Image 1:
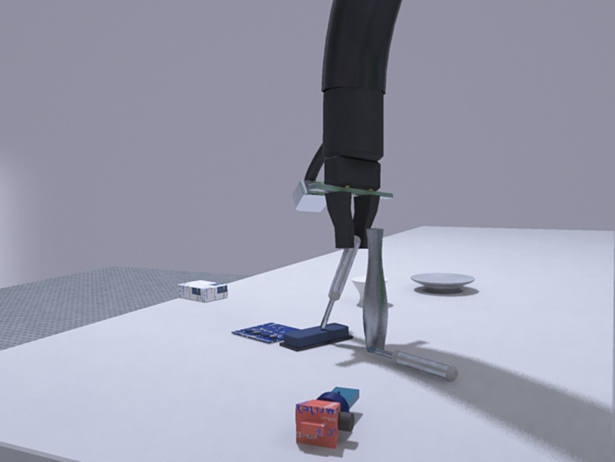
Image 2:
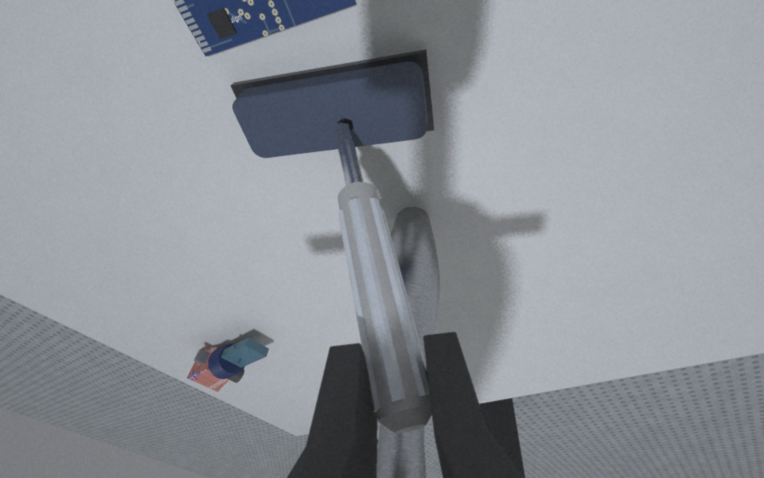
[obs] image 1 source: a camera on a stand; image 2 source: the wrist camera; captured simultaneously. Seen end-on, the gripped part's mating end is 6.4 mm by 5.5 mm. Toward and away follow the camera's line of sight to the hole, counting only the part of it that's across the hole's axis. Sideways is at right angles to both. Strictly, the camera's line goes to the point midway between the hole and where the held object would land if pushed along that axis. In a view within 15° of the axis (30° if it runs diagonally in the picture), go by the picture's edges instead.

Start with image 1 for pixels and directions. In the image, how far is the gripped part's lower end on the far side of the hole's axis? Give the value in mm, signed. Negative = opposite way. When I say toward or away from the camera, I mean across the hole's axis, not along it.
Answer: -1.0
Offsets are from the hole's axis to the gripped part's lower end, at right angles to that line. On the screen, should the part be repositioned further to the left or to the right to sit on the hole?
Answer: It should be repositioned further to the right.
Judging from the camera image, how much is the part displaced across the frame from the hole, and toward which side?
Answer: 0.7 mm toward the left
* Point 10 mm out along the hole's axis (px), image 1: [322, 320]
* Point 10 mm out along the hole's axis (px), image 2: [341, 137]
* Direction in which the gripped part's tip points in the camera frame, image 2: [-0.21, -0.79, 0.57]
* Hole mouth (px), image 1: [322, 329]
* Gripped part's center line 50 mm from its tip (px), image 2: [365, 229]
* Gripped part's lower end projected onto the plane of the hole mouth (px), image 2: [343, 126]
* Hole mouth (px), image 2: [345, 125]
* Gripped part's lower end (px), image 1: [322, 327]
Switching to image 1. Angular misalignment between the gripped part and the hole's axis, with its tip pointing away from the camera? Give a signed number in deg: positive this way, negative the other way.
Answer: 1
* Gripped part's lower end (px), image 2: [342, 128]
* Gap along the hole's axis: 1.9 mm
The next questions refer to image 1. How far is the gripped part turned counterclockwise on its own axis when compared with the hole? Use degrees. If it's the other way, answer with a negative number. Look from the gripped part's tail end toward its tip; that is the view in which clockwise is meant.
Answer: 0
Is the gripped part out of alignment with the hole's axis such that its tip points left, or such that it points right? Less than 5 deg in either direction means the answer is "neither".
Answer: Left
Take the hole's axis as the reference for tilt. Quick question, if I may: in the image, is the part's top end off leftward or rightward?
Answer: It is off 20° rightward.
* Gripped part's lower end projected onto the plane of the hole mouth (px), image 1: [322, 329]
